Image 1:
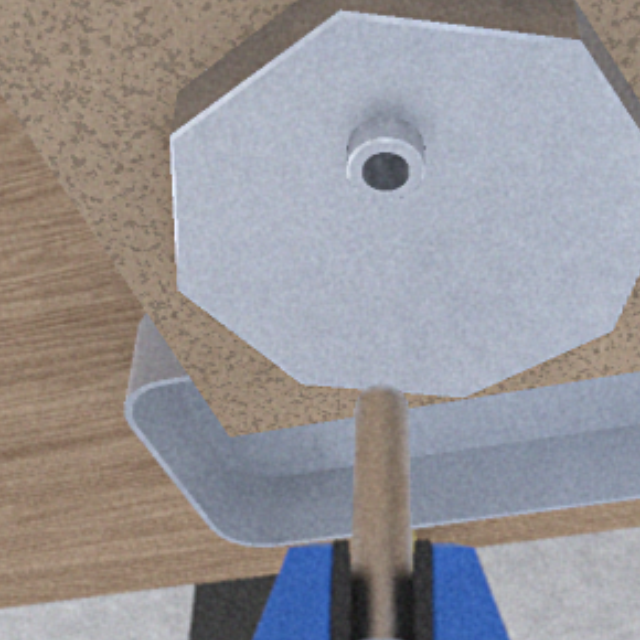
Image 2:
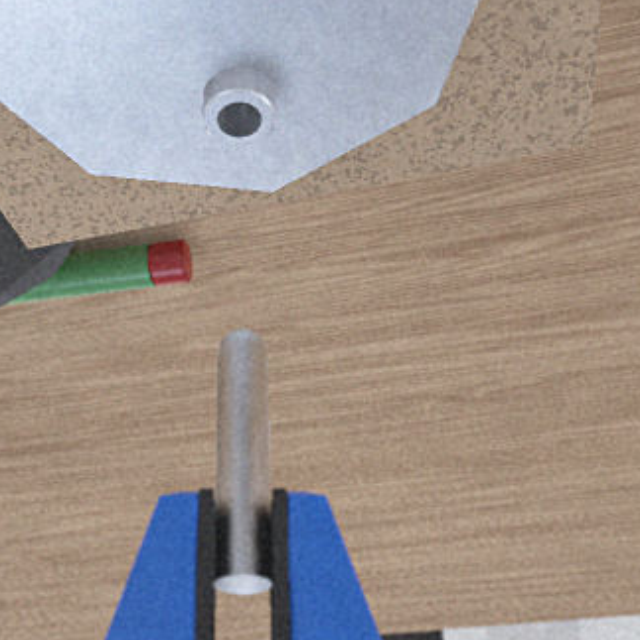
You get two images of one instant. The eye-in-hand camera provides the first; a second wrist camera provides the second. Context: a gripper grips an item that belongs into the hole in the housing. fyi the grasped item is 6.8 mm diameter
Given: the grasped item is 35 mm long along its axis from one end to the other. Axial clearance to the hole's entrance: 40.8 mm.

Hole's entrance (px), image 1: (385, 172)
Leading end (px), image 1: (381, 389)
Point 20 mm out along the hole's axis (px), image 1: (386, 269)
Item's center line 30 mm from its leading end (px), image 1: (381, 605)
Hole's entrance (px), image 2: (239, 120)
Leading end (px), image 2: (242, 334)
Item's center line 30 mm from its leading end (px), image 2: (242, 541)
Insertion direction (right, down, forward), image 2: [0.00, -0.88, 0.48]
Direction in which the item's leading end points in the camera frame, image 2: [0.00, -0.88, 0.48]
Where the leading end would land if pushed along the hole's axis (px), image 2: (242, 119)
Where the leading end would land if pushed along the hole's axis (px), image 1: (381, 172)

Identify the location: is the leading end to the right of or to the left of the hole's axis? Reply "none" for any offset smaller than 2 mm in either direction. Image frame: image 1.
none

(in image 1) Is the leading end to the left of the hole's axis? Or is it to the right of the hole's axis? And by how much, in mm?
Left, 0.6 mm

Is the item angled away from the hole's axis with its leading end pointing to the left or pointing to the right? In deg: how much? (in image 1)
0°

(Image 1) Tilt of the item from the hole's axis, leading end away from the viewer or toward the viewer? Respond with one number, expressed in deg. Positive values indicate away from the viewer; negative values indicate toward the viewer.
0

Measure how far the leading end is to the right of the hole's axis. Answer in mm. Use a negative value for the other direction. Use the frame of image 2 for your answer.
0.6

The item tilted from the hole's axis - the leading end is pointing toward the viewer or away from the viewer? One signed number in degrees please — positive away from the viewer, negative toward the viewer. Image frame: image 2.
0
